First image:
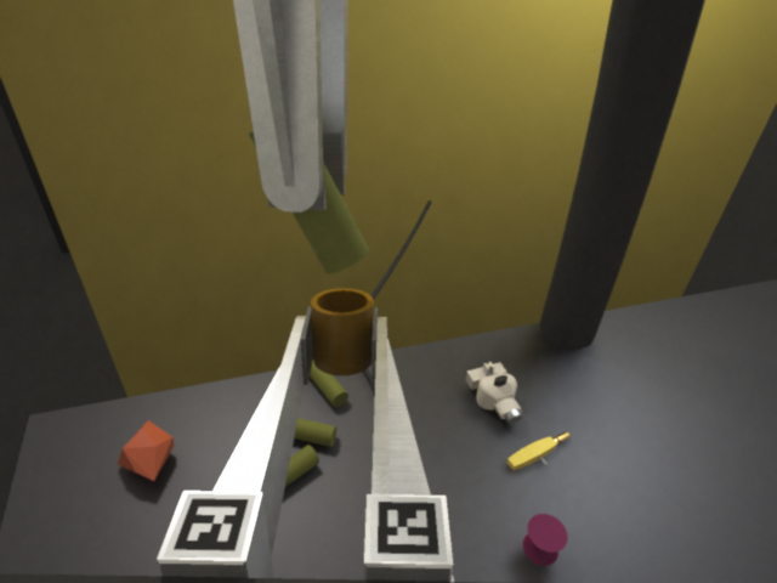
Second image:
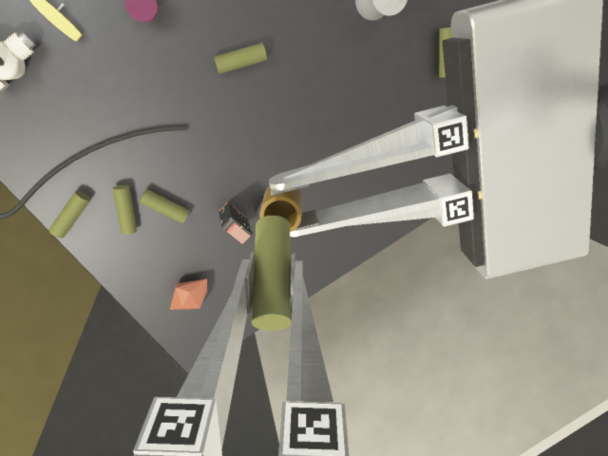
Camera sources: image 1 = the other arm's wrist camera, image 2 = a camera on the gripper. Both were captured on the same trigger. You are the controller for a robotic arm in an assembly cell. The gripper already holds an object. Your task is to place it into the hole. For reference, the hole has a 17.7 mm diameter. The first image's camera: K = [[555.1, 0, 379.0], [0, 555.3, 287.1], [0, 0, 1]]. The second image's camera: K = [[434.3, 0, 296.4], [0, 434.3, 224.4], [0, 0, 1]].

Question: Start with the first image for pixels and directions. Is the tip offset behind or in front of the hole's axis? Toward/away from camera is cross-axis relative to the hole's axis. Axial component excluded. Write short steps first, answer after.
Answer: The first image: tip at (347, 261), hole at (342, 301)
The second image: tip at (272, 225), hole at (280, 216)
Let g be the gap along the axis, d the offset away from the first image's camera, and s the offset to the right in the first image
s ≈ 1.9 mm
In the first image it looks 13.7 mm out along the axis: 0.9 g + 0.43 d = 13.7
In the second image it looks -3.0 mm across the axis (right is positive): -0.89 d - 0.45 s = -3.0
Solving: g = 14.1 mm, d = 2.4 mm
Answer: behind
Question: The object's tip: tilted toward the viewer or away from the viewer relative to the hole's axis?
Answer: toward
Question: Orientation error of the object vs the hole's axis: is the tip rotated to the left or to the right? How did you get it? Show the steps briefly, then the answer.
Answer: Tip at (347, 261)
10 mm back along its center line: (333, 235)
If it were straight, that would be at (346, 233)
The difference has a component of 13.4 px to the left
At about 2.99 px/mm, that's 13.4 / 2.99 = 4.5 mm
Its back end leans asin(4.5 / 10) = 27° that way, so its tip points to the right
Answer: right
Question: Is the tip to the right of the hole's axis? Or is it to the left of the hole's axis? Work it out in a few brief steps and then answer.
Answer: Tip at (347, 261), hole at (342, 301)
Gap along the axis ≈ 14.0 mm
Pushed straight in, it lands at (347, 298)
Its miss has a component of 5.5 px to the right
Scale that way ≈ 2.86 px/mm
Offset = 5.5 / 2.86 = 1.9 mm
Answer: right
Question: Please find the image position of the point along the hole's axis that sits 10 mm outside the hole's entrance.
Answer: (341, 274)
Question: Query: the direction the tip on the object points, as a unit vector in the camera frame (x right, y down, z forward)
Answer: [0.44, 0.84, 0.31]
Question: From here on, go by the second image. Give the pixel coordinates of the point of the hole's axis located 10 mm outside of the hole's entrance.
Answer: (279, 224)
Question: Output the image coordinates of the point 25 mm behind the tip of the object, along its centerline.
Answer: (272, 269)
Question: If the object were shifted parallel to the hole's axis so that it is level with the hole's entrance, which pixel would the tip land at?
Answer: (275, 214)
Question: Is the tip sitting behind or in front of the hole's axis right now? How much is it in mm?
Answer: in front, 0.6 mm
